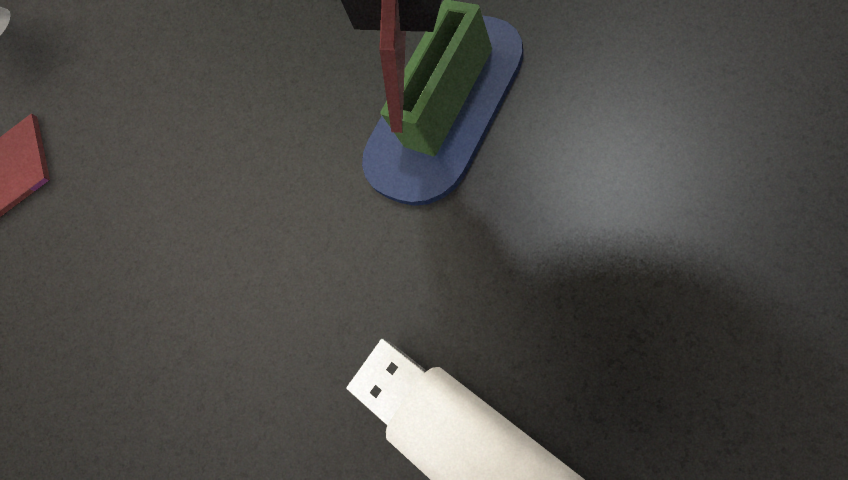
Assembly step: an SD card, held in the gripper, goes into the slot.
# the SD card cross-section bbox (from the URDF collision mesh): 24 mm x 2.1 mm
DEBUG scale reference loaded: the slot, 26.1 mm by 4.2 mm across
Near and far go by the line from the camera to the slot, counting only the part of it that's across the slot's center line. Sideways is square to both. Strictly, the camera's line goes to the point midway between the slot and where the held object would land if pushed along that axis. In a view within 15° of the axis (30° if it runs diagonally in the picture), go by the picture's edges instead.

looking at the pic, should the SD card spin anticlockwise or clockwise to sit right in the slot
clockwise
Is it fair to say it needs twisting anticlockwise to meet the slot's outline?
No
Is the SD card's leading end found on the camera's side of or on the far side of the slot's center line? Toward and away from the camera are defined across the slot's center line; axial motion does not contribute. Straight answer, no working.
Camera's side
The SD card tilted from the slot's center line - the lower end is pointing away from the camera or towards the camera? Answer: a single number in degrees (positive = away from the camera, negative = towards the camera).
19
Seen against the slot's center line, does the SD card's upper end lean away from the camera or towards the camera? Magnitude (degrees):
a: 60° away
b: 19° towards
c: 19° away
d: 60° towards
b
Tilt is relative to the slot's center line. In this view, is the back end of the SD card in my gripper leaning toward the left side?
No
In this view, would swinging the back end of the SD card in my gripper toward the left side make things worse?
No
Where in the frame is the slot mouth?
(430, 59)
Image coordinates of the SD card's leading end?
(399, 75)
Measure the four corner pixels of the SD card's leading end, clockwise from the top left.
(395, 19), (406, 19), (402, 133), (391, 132)
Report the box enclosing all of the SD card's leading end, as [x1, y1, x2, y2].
[391, 19, 406, 133]
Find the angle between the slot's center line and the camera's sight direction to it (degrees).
44
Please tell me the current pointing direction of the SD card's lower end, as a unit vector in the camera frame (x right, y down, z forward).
[-0.01, 0.16, 0.99]
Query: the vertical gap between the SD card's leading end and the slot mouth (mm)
7.9
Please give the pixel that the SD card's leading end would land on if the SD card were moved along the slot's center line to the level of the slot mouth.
(412, 98)
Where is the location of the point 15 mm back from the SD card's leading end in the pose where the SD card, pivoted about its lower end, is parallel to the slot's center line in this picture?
(368, 21)
